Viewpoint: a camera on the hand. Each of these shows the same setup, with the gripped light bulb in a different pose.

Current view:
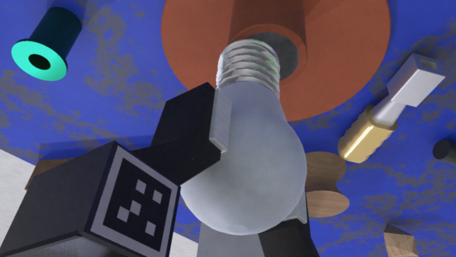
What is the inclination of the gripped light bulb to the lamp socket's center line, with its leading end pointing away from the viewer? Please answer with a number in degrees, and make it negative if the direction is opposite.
0
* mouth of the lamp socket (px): [266, 59]

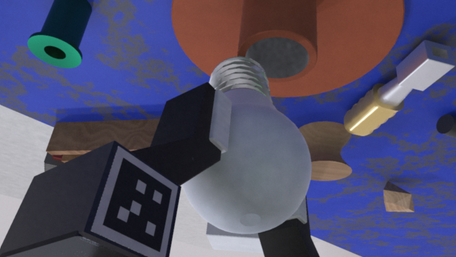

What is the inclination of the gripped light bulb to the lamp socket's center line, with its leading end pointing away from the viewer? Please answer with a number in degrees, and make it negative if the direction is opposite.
+23
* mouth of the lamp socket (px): [276, 59]

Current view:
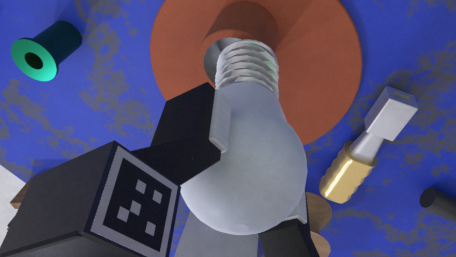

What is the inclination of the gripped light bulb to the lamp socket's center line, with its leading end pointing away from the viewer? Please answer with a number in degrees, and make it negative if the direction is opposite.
-9
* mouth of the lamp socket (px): [233, 66]

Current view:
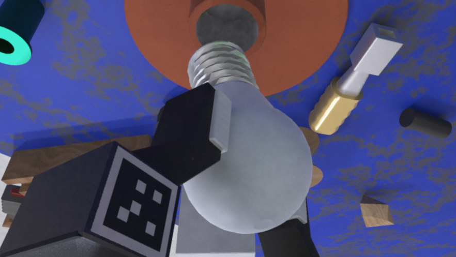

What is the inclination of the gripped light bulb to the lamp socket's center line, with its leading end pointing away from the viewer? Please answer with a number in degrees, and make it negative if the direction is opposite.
+4
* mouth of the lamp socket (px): [227, 31]
